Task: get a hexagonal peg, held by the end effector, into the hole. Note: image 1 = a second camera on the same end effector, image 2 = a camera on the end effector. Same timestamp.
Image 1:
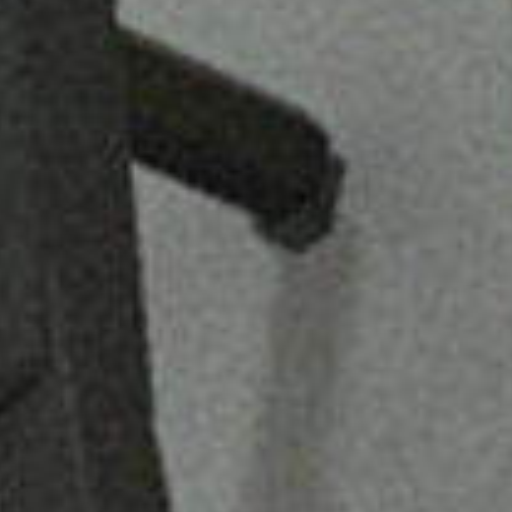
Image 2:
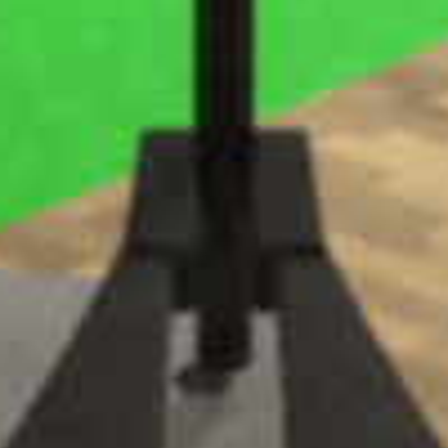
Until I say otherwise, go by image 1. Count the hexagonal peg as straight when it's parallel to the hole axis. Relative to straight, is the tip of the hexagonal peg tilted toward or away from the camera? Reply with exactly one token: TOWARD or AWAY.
TOWARD

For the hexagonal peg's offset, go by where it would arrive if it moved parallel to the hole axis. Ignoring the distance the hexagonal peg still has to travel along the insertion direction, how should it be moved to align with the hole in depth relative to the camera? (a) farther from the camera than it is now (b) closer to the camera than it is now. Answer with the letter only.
a

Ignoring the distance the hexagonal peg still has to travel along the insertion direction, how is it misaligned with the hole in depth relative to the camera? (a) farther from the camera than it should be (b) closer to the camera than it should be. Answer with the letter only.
b

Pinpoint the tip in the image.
(292, 168)

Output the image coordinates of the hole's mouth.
(294, 199)

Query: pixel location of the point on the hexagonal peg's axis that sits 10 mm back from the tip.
(154, 105)

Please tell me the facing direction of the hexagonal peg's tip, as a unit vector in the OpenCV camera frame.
[0.83, 0.37, 0.41]

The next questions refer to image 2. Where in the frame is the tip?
(224, 362)

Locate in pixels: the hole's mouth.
(201, 379)

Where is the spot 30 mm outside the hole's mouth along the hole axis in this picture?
(218, 155)

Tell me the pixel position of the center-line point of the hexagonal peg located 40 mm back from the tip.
(224, 45)

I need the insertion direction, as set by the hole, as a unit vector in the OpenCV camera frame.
[-0.07, 0.97, 0.22]

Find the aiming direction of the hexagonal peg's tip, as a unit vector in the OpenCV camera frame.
[0.00, 0.99, 0.16]

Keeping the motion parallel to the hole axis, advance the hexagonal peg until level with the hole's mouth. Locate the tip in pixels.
(222, 382)

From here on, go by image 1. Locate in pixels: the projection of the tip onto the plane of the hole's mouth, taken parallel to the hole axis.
(327, 185)
